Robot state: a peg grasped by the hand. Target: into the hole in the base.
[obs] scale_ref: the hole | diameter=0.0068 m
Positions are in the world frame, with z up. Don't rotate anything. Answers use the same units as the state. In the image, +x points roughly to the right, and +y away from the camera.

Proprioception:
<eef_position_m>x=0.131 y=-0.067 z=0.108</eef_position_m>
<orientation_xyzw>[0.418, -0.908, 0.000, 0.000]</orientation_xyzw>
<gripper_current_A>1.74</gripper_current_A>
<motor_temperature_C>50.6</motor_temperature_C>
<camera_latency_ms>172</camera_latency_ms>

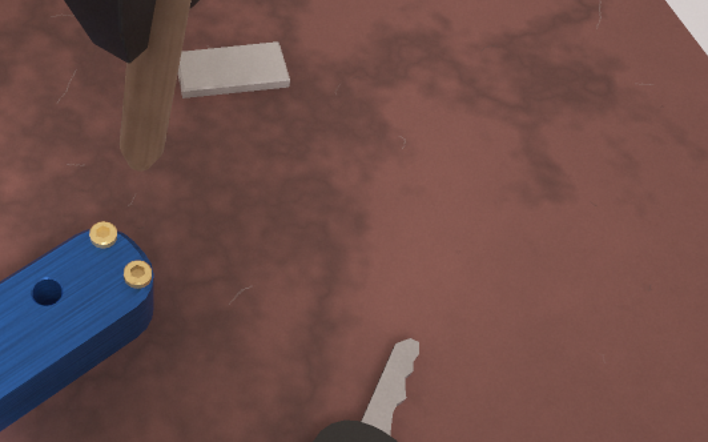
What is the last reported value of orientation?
[0.418, -0.908, 0.000, 0.000]
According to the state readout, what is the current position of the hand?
x=0.131 y=-0.067 z=0.108
